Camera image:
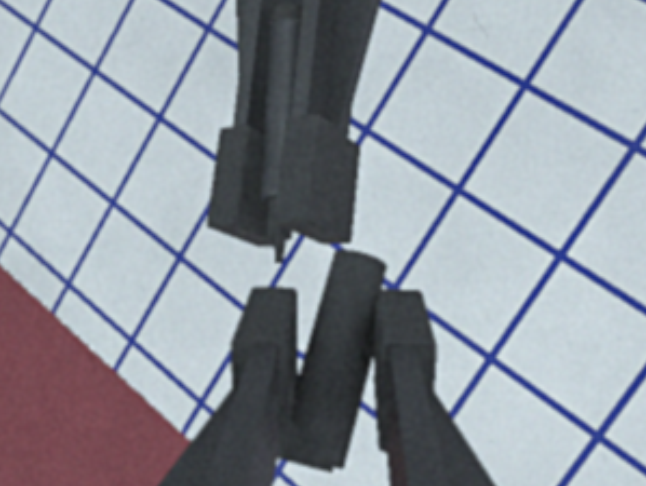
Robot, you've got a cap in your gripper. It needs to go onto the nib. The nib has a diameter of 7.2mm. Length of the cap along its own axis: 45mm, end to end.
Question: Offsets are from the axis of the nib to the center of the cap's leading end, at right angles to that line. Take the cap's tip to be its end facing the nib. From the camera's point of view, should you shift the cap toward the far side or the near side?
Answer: The far side
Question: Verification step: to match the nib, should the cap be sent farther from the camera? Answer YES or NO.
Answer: YES
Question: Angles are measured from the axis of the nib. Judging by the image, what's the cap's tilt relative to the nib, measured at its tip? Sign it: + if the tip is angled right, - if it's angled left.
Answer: 14.2°
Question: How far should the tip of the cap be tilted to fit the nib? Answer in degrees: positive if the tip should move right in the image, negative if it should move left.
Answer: -14.2°
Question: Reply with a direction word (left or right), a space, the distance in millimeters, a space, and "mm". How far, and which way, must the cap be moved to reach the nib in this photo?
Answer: left 19.4 mm
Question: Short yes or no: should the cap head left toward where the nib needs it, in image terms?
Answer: Yes
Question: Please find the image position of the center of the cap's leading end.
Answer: (360, 258)
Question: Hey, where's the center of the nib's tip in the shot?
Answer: (278, 262)
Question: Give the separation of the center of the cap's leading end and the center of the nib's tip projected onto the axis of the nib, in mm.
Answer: 4.8 mm
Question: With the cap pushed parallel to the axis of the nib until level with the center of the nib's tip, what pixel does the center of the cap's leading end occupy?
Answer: (361, 237)
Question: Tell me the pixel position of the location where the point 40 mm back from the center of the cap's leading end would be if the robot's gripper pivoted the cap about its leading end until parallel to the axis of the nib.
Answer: (358, 445)
